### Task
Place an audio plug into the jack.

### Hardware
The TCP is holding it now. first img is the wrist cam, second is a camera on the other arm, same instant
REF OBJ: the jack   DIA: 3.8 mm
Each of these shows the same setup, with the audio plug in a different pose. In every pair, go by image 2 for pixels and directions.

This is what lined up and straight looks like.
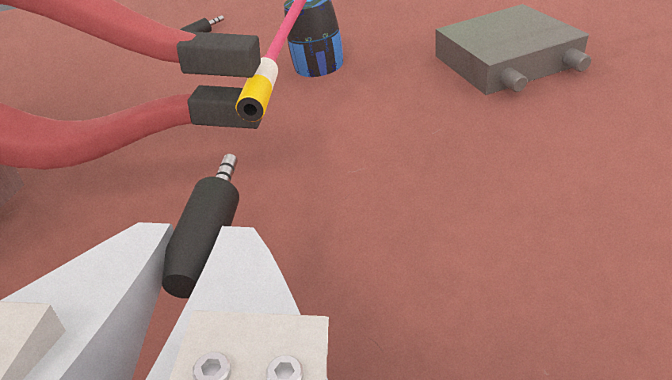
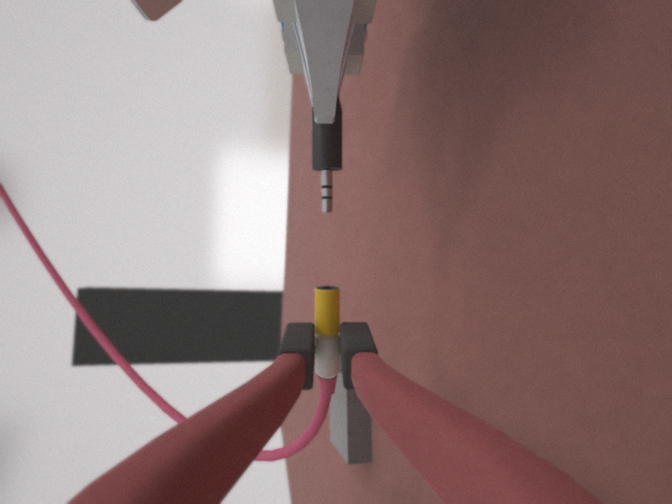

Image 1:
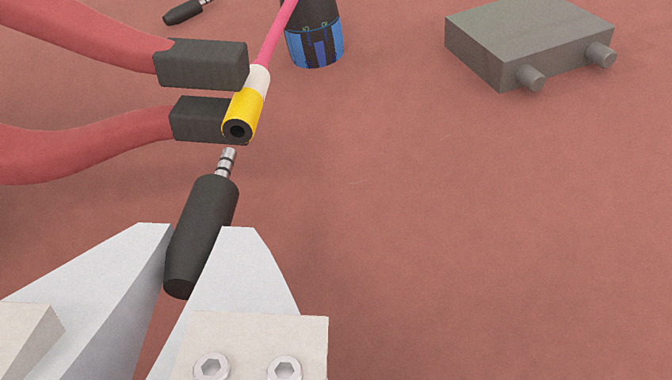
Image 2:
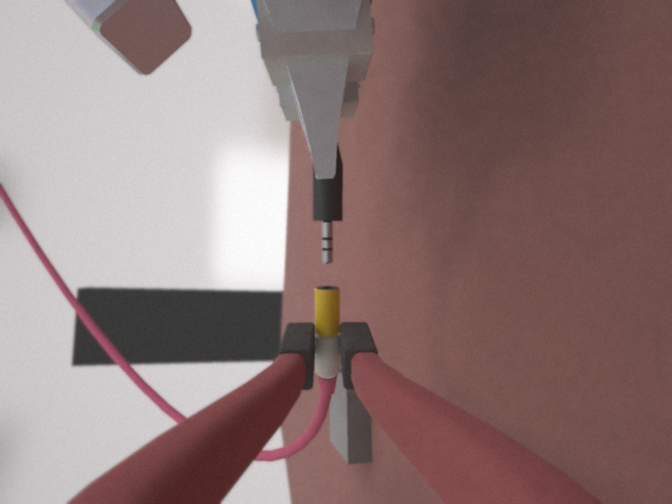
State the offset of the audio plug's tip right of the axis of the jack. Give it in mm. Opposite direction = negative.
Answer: 0.1
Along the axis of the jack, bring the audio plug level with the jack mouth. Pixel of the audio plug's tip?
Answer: [327, 288]
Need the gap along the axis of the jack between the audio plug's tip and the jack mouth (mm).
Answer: 8.4 mm

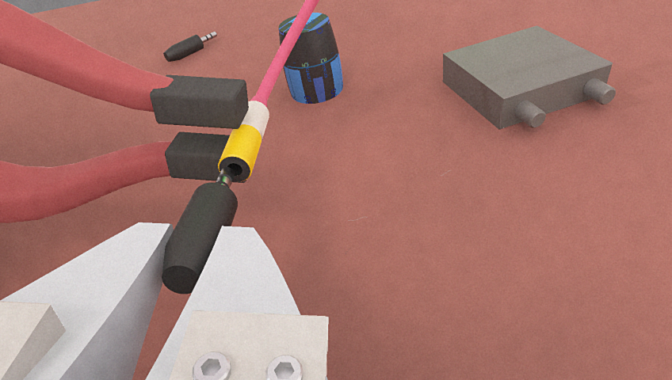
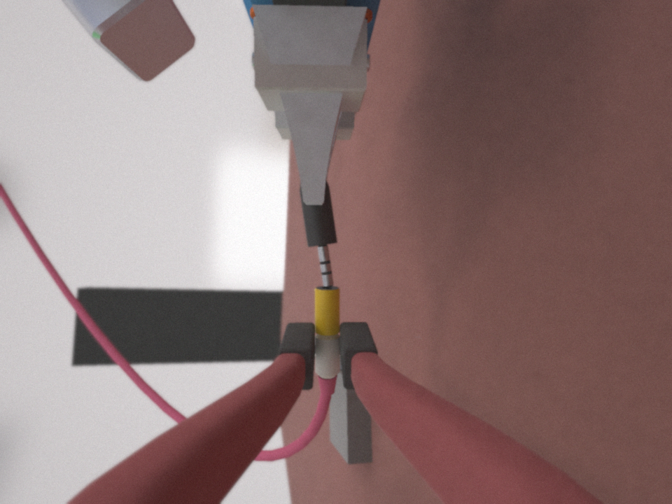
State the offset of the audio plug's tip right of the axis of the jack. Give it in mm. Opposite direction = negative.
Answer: 0.5
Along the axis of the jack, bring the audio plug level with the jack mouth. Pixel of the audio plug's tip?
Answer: [328, 288]
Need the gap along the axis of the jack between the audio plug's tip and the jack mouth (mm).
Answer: 0.7 mm
